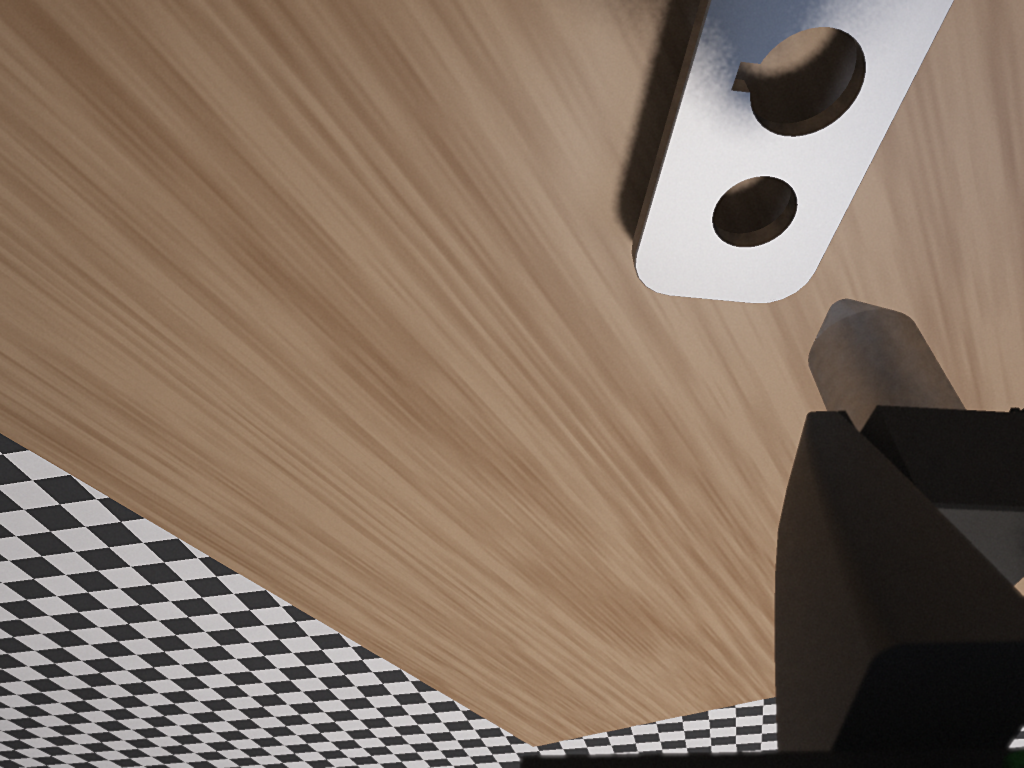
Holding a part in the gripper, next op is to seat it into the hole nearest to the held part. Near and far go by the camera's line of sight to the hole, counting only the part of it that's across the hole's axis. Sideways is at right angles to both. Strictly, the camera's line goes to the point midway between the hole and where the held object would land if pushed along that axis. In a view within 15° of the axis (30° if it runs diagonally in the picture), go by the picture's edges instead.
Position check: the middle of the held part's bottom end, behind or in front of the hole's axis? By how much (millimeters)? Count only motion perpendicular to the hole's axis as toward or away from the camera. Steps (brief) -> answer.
Tip at [842, 309], hole at [754, 213]
Gap along the axis ≈ 40.3 mm
Pushed straight in, it lands at [788, 193]
Its miss has a component of 3.2 px toward the viewer
Scale that way ≈ 3.47 px/mm
Offset = 3.2 / 3.47 = 0.9 mm
Answer: 0.9 mm in front

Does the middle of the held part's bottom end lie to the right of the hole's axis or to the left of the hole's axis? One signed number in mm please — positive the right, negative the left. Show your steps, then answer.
Tip at [842, 309], hole at [754, 213]
Gap along the axis ≈ 40.3 mm
Pushed straight in, it lands at [788, 193]
Its miss has a component of 38.5 px to the right
Scale that way ≈ 4.69 px/mm
Offset = 38.5 / 4.69 = 8.2 mm
Answer: +8.2

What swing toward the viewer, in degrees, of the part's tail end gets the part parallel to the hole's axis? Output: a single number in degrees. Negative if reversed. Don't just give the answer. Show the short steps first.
Tip at [842, 309]
30 mm back along its center line: [901, 427]
If it were straight, that would be at [899, 429]
The difference has a component of 0.7 px toward the viewer
At about 3.62 px/mm, that's 0.7 / 3.62 = 0.2 mm
Its tail end leans asin(0.2 / 30) = 0° that way
Answer: 0

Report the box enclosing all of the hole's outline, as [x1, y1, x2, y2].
[712, 176, 797, 247]

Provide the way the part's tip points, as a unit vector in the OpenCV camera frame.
[-0.01, -0.71, 0.70]
